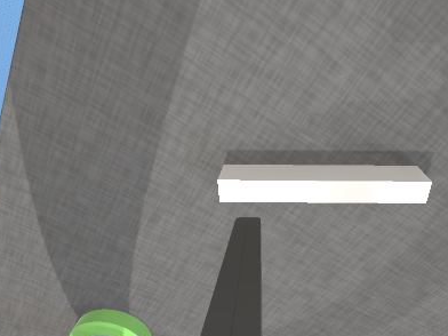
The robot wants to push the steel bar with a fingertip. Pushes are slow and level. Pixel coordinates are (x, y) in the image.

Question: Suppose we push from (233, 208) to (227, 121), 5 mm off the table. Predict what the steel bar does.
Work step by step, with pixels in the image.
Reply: In the image, it goes mostly up.
The center of mass is at (321, 183). Projected to the push's height, it's at (319, 177).
The push's line passes left of the center of mass.
Pushing up, left of the center of mass, turns it clockwise.
Answer: It slides, and turns clockwise by about 30° (seen from above).
